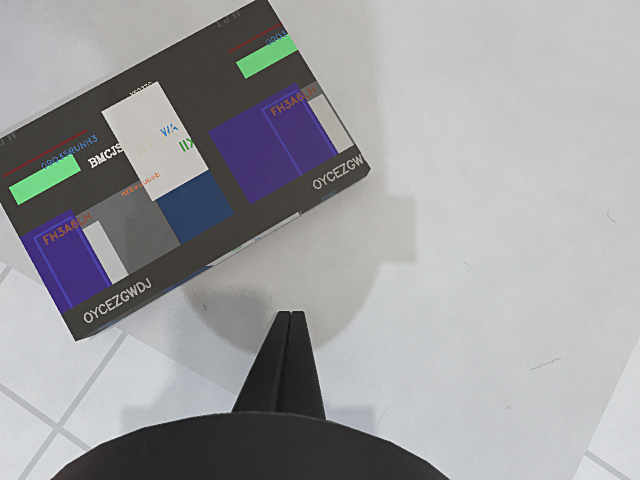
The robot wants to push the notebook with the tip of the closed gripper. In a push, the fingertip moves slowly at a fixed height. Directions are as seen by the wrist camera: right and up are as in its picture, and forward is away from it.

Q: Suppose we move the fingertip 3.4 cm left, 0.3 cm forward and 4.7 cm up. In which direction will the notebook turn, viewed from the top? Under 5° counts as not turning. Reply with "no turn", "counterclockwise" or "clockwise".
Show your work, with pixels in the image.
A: The push goes from [291, 320] to [208, 202].
In the image, it goes mostly up.
The center of mass is at [179, 165].
The push's line passes through the center of mass.
Pushing up, through the center of mass, slides it with almost no turn.
Answer: no turn

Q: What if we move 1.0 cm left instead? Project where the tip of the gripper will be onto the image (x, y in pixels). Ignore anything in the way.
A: [266, 320]

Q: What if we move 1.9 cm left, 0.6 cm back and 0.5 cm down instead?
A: [240, 337]

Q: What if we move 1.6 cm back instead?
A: [287, 331]
